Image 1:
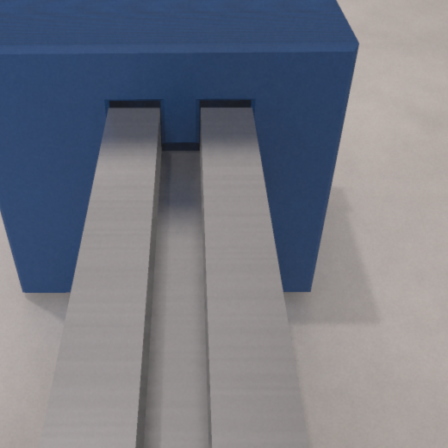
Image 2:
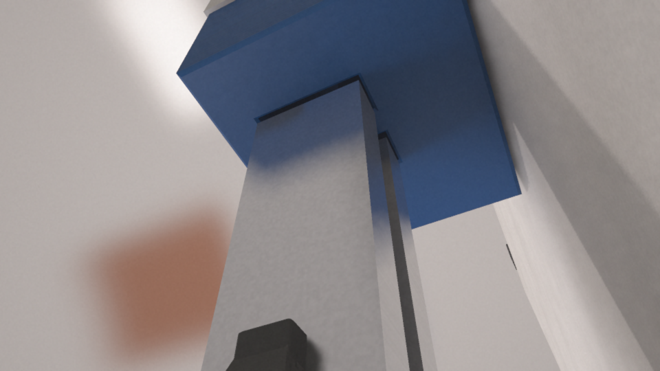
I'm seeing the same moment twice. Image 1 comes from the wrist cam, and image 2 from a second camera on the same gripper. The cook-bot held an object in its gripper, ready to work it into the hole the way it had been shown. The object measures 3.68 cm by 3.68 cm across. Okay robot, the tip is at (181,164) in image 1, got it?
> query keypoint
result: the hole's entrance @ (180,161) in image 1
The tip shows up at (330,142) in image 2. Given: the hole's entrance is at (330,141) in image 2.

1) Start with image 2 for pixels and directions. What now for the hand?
It's lined up and straight, so guide it straight in.
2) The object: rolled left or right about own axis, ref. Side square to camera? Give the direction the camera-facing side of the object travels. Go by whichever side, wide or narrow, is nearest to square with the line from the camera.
left
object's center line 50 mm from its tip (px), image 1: (179,300)
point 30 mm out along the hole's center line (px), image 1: (179,233)
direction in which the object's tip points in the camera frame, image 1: [0.01, -0.65, 0.76]
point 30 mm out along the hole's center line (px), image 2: (330,197)
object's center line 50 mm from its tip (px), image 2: (330,250)
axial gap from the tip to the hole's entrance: 1.3 mm
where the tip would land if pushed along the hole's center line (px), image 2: (330,140)
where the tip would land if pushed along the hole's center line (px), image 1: (181,161)
